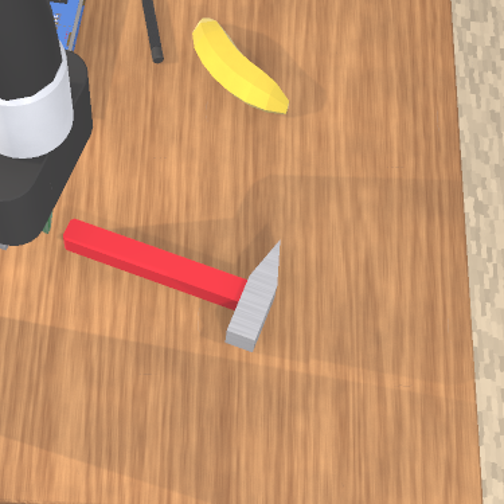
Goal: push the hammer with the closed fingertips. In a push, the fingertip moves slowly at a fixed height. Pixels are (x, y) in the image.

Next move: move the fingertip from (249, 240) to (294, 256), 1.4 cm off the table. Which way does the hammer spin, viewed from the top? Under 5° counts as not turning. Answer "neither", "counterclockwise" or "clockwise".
clockwise
